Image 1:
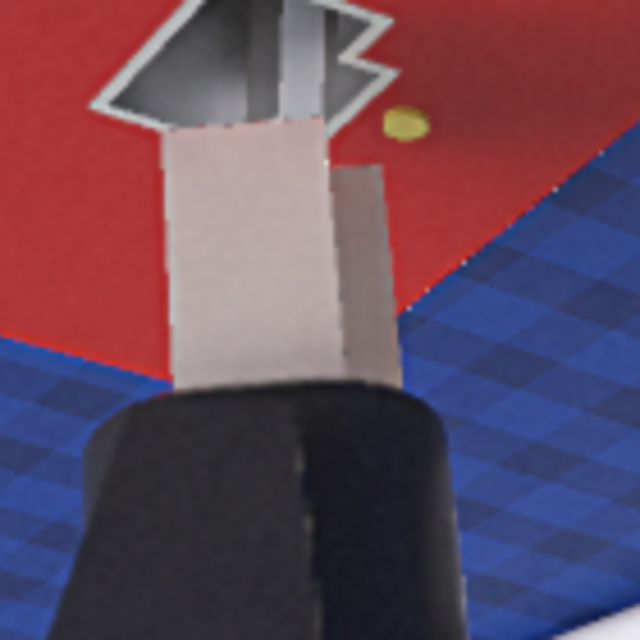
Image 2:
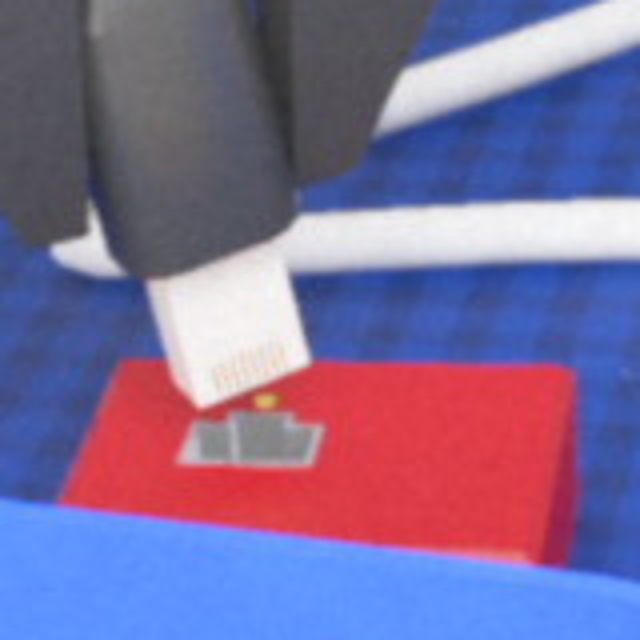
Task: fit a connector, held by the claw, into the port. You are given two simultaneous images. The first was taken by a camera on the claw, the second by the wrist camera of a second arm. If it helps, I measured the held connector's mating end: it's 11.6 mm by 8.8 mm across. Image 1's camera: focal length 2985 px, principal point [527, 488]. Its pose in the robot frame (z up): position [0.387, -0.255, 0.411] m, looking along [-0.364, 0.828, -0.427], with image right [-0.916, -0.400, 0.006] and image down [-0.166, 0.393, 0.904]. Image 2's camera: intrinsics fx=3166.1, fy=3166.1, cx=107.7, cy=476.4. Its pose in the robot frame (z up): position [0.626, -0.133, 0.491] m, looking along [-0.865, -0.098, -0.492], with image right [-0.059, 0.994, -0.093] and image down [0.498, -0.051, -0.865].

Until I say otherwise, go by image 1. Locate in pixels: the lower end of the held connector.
[254, 208]

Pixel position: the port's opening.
[237, 64]

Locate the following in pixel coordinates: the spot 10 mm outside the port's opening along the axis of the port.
[229, 265]

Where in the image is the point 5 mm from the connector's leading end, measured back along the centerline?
[260, 302]

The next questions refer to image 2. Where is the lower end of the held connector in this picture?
[242, 375]

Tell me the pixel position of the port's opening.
[250, 444]

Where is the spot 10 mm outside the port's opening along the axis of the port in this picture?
[243, 354]

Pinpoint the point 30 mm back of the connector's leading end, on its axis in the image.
[165, 94]

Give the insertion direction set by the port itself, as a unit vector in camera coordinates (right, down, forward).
[0.09, 0.87, 0.49]

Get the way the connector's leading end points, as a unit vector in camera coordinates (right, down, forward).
[0.26, 0.86, 0.44]

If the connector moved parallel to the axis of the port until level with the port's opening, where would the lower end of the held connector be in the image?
[247, 440]

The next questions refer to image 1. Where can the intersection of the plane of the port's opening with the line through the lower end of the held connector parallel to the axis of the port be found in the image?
[259, 64]

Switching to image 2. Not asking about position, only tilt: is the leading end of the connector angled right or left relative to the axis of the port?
Right

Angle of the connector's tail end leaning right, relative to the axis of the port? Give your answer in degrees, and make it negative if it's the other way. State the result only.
-9

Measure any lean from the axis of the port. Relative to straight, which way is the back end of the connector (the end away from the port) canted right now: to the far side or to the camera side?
Far side

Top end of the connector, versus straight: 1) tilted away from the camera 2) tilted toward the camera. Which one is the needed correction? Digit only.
2

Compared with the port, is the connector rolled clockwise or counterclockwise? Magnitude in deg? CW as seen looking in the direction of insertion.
Counterclockwise, 32°

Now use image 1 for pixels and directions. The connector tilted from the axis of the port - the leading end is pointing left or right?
Left

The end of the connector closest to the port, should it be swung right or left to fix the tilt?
It should be swung right.
